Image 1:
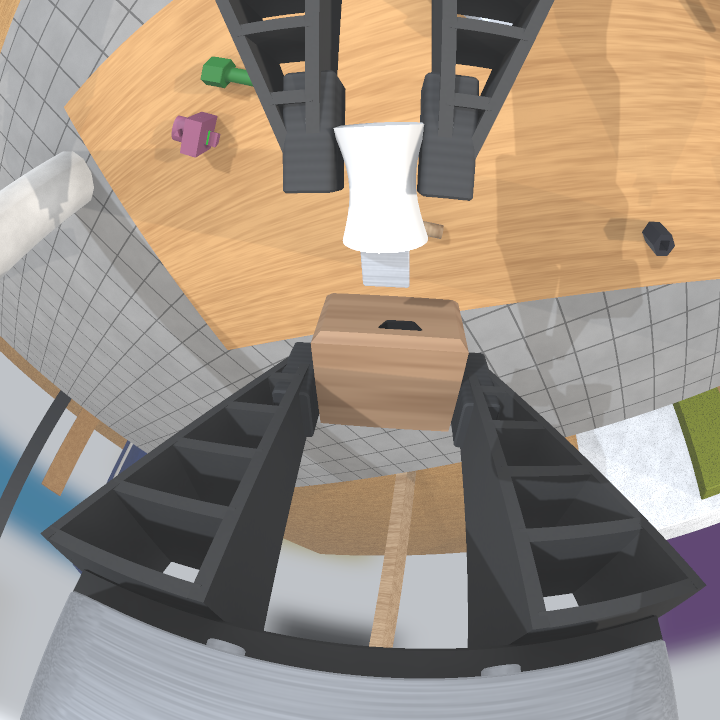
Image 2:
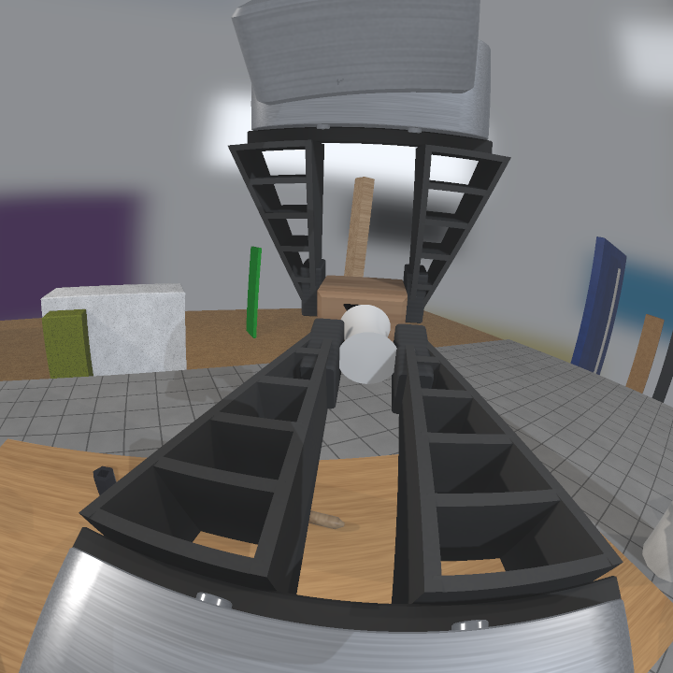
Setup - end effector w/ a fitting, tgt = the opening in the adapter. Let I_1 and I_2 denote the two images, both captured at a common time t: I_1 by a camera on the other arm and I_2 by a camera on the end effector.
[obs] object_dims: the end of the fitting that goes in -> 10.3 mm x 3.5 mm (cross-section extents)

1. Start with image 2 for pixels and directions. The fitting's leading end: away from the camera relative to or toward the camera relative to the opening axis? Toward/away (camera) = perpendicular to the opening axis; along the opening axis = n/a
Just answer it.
toward
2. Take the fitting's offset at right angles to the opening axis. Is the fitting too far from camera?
No
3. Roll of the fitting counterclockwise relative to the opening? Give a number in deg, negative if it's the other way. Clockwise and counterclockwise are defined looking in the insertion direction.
-7
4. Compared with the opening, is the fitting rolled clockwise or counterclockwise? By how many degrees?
clockwise, 7°
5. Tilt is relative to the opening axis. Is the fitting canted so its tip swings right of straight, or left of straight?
Left
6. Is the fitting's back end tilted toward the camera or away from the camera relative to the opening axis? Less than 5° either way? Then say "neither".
neither
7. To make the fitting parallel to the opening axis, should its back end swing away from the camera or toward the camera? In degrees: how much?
toward, 1°
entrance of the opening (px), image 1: (400, 325)
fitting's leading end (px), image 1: (387, 283)
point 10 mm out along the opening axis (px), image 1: (403, 289)
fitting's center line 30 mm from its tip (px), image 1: (380, 146)
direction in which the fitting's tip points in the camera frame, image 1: [0.07, 0.77, 0.63]
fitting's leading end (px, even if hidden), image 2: (363, 316)
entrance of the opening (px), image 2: (355, 308)
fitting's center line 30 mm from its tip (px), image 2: (367, 352)
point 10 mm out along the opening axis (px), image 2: (354, 316)
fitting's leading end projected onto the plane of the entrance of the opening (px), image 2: (364, 306)
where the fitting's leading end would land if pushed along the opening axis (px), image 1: (385, 326)
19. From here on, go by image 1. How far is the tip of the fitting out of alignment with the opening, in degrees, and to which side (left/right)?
4 degrees, right
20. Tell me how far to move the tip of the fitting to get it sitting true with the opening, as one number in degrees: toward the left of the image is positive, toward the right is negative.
4°
